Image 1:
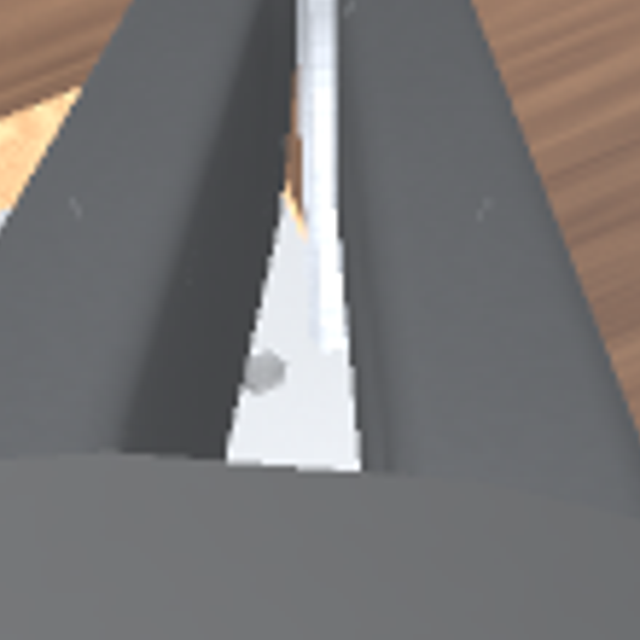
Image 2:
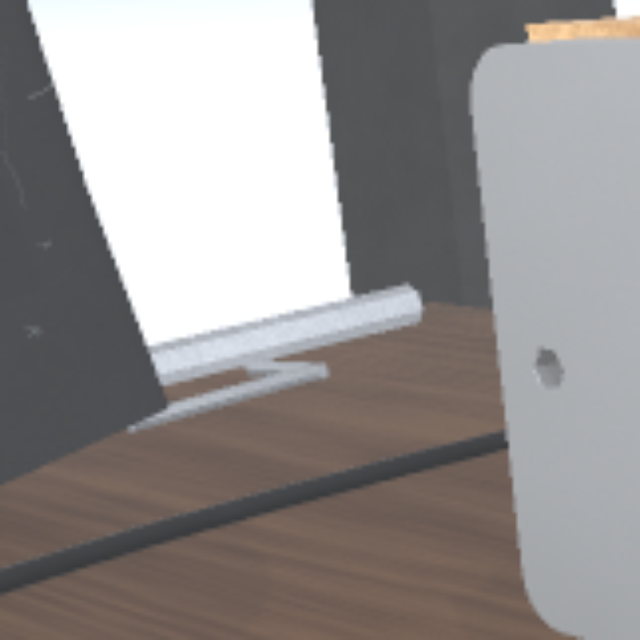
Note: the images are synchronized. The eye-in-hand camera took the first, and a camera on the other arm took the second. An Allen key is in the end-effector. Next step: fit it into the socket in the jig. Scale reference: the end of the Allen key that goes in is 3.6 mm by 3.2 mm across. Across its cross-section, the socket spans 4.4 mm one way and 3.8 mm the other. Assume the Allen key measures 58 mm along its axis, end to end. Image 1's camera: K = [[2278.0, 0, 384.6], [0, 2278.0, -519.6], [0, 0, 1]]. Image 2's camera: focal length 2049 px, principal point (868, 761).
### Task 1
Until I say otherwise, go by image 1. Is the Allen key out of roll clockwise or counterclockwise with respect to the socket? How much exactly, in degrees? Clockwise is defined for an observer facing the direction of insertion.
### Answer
Can't tell exactly from this view: probably between 37° clockwise and 6° clockwise. I'd look again from closer, or from another side.
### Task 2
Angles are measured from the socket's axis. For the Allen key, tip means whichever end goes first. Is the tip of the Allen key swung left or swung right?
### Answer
It's swung left.
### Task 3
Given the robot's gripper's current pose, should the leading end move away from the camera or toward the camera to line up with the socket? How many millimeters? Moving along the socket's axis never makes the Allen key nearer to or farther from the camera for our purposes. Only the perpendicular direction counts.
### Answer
7.3 mm away
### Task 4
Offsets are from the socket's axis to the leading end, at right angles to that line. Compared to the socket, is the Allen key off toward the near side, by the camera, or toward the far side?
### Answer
Toward the near side, 7.3 mm.
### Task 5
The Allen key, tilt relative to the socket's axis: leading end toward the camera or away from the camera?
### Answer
Toward
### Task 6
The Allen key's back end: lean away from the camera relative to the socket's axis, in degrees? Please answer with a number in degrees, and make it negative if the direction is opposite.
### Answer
6
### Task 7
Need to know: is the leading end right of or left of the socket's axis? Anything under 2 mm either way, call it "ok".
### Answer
Right
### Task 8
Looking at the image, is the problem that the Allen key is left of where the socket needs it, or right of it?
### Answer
It's right of it.
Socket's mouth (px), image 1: (262, 371)
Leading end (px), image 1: (332, 337)
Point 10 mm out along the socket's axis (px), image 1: (238, 297)
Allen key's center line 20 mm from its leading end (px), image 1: (325, 140)
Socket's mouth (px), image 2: (548, 369)
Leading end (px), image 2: (415, 302)
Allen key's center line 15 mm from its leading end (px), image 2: (268, 338)
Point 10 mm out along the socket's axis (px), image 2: (468, 387)
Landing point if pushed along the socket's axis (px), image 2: (502, 286)
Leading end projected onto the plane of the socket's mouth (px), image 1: (355, 416)
